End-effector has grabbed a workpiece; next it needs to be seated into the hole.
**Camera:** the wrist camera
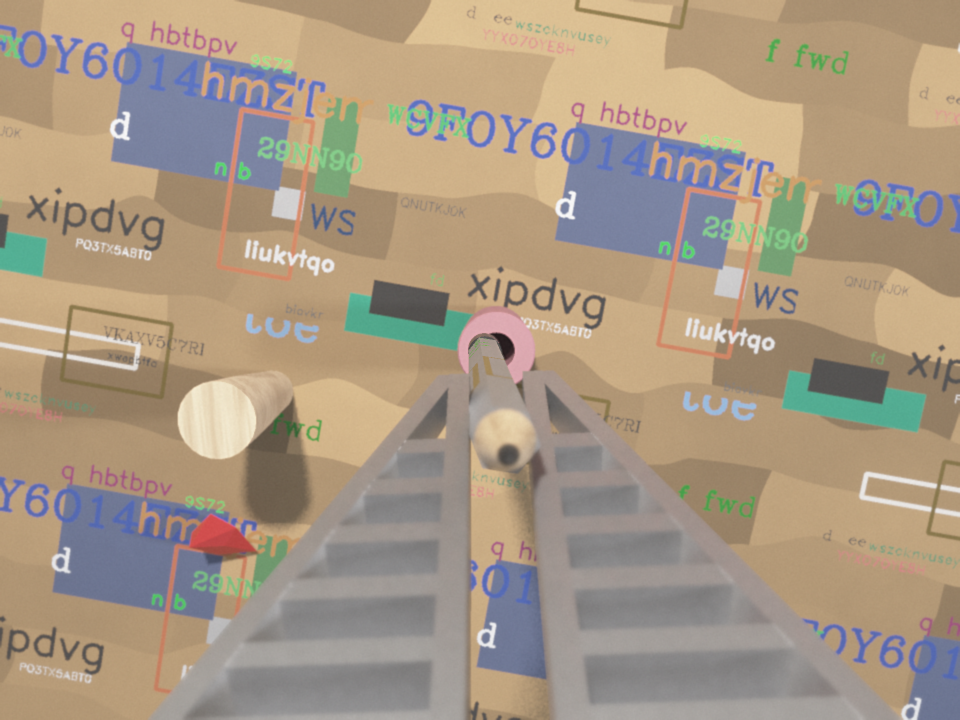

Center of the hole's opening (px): (496, 350)

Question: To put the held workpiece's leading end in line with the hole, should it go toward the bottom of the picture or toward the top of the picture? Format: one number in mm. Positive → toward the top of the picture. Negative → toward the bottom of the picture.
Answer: -3.2

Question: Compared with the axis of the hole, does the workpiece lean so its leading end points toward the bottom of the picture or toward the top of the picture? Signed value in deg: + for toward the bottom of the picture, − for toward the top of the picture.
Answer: 0
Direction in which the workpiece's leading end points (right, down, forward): [-0.01, -0.09, 1.00]

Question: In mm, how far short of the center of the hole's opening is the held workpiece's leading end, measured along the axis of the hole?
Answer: Hard to tell when looking along the axis: roughly 7 to 36 mm. A look from the side would help.
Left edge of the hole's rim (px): (477, 350)
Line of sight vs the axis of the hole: 5°
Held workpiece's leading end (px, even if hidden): (483, 348)
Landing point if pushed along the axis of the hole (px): (484, 340)
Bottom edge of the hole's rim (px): (496, 369)
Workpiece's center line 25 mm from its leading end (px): (485, 356)
